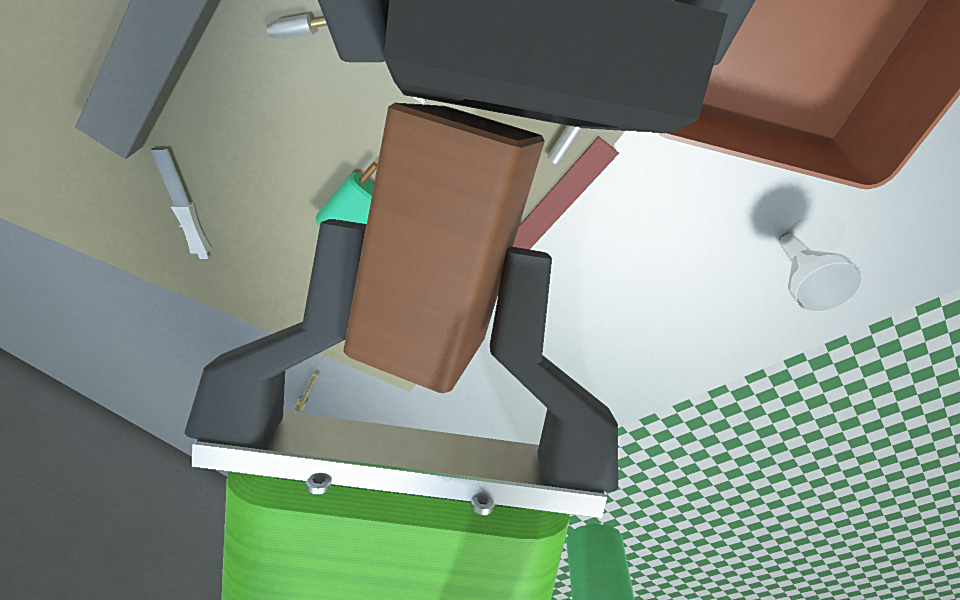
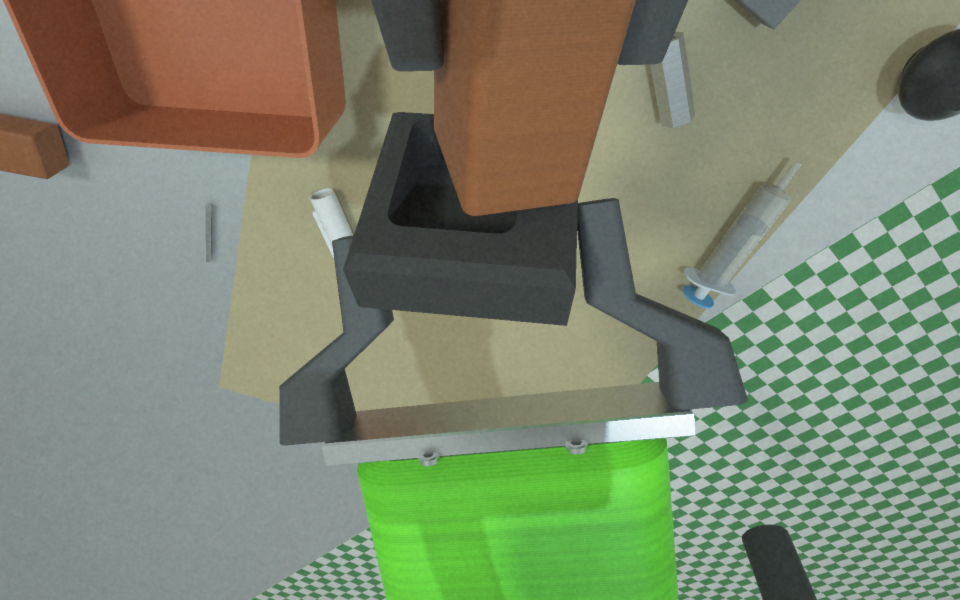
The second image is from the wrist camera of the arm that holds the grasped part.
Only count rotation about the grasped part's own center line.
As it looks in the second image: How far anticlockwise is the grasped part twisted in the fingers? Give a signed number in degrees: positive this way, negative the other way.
15
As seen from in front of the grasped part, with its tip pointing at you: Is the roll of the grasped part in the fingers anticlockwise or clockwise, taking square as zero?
Clockwise
